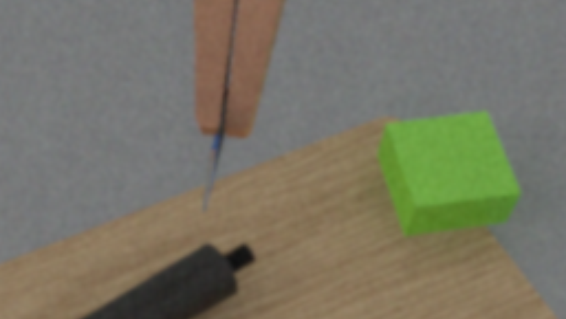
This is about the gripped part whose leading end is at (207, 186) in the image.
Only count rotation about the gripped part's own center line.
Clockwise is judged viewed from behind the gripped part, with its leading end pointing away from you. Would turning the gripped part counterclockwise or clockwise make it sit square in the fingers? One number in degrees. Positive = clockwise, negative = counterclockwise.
+5
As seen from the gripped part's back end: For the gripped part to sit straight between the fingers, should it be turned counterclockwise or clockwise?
Clockwise
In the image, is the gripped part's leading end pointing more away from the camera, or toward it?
Toward
